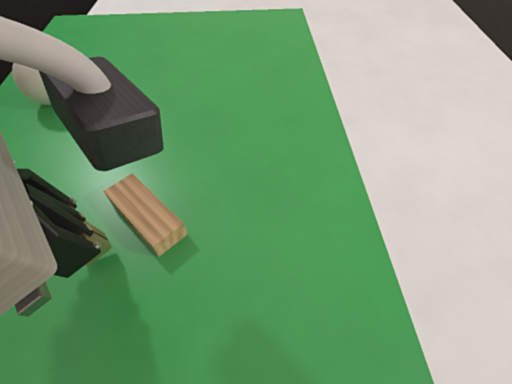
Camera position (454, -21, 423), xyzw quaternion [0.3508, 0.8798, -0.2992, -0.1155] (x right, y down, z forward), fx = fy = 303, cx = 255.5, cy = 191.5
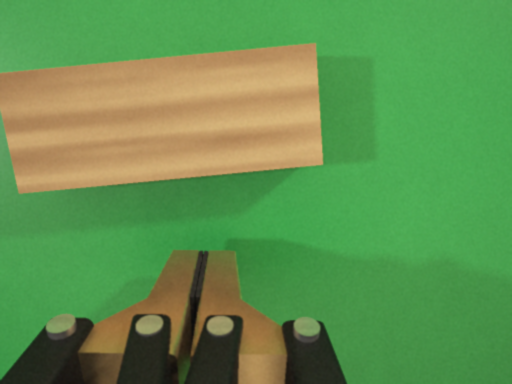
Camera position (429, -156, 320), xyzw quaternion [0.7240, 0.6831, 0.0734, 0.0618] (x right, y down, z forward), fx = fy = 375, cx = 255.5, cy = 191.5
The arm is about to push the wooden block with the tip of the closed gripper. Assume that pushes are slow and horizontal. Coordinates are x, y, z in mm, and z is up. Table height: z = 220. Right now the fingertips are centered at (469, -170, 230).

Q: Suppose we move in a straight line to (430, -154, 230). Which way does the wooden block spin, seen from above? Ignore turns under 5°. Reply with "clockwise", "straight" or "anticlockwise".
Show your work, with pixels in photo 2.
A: The push goes from (204, 283) to (259, 125).
In photo 2, it goes mostly up.
The center of mass is at (170, 120).
The push's line passes right of the center of mass.
Pushing up, right of the center of mass, turns it counterclockwise.
Answer: anticlockwise
